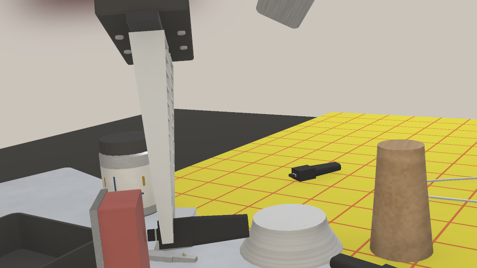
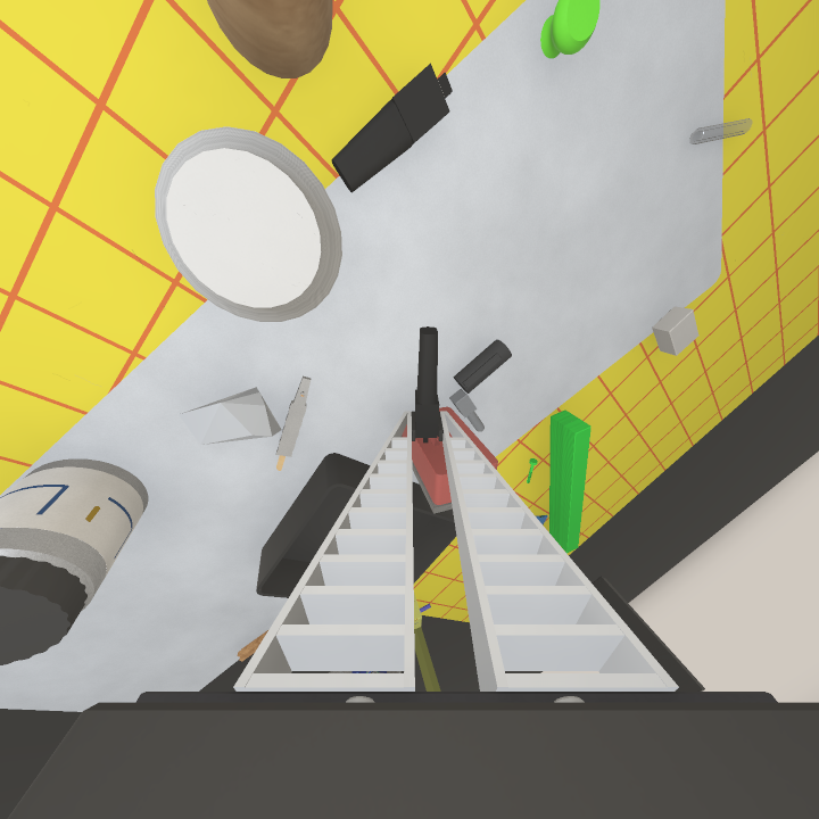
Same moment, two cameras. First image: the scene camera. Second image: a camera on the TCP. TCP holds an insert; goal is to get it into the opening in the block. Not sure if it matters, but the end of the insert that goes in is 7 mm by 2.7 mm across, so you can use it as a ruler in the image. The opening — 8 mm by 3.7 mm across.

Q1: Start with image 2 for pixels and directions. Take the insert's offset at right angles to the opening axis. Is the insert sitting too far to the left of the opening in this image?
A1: Yes
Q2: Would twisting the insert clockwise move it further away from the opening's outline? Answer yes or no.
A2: Yes
